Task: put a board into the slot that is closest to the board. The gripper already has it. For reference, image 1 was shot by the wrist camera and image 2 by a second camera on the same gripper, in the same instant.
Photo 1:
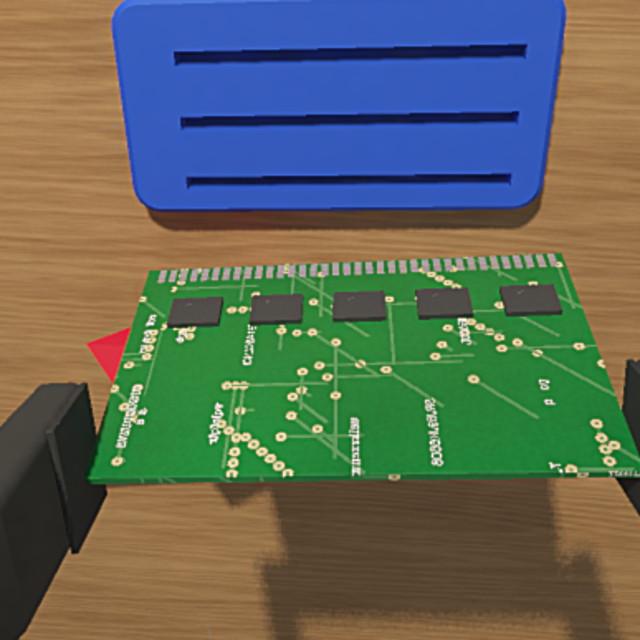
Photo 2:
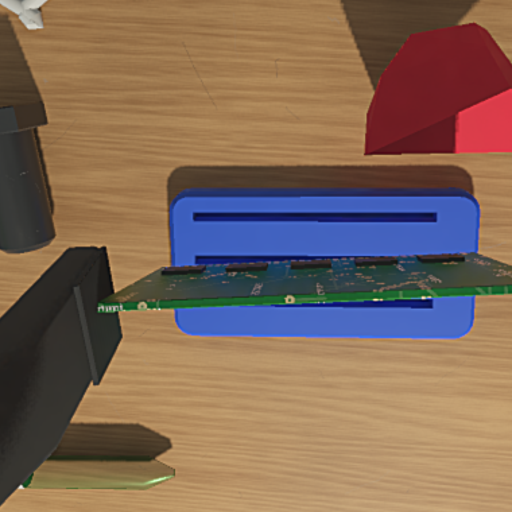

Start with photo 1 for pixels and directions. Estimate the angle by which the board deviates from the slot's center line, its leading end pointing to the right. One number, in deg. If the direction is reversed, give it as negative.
1
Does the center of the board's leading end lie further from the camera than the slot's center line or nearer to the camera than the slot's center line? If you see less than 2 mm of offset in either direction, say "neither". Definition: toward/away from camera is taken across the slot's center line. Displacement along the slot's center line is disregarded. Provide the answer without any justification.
neither
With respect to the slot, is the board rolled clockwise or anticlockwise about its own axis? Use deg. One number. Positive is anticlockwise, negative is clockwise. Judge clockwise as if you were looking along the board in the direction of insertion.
3
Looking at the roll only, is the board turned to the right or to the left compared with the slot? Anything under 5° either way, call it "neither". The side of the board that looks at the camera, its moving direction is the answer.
neither
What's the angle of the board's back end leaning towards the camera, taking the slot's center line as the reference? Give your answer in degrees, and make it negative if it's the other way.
-12
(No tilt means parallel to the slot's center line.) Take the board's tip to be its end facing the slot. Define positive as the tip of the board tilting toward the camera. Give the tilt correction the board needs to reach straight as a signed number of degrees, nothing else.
-12
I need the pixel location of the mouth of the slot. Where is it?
[346, 181]
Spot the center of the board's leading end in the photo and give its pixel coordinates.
[349, 264]
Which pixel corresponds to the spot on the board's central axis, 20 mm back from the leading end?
[351, 339]
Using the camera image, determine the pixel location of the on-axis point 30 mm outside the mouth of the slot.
[348, 231]
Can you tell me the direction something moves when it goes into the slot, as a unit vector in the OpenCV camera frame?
[0.06, -0.48, 0.87]
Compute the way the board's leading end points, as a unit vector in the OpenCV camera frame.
[0.05, -0.65, 0.76]
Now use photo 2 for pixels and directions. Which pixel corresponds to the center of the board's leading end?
[316, 262]
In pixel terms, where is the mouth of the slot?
[313, 217]
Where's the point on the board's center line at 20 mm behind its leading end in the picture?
[318, 274]
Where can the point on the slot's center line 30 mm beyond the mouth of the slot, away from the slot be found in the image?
[315, 245]
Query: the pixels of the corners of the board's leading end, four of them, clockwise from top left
[169, 266], [467, 252], [467, 259], [169, 272]
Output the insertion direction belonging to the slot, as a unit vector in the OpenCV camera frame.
[0.06, -0.20, 0.98]
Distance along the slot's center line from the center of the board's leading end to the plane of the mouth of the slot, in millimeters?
45.2 mm
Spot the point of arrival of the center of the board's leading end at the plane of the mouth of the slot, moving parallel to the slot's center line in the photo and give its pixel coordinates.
[313, 216]
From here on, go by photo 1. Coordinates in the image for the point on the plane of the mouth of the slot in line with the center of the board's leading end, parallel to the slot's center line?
[346, 182]
